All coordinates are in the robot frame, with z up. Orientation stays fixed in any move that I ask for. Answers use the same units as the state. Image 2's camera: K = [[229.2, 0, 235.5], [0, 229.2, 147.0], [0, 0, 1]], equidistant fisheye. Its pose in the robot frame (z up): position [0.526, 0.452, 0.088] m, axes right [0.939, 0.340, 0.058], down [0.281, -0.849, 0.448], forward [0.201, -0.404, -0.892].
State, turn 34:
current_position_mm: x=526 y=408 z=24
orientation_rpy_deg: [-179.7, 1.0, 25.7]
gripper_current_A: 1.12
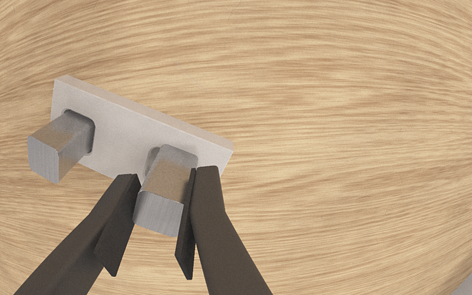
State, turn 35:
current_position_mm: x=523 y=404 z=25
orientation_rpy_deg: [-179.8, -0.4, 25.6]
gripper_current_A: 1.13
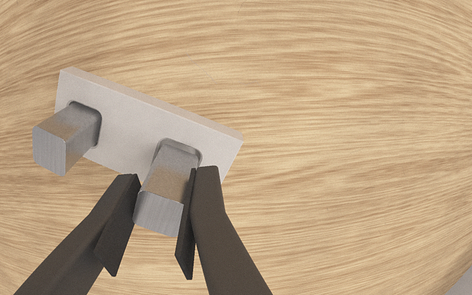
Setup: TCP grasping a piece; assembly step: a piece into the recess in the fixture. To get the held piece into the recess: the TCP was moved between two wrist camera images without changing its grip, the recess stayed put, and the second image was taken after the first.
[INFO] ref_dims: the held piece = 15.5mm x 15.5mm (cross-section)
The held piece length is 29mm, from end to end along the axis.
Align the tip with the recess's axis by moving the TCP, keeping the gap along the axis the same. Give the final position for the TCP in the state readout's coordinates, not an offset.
x=523 y=404 z=25
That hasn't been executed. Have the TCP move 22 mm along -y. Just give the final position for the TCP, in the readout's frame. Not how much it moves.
x=523 y=382 z=25
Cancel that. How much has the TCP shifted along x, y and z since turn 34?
x=-3 y=-4 z=1
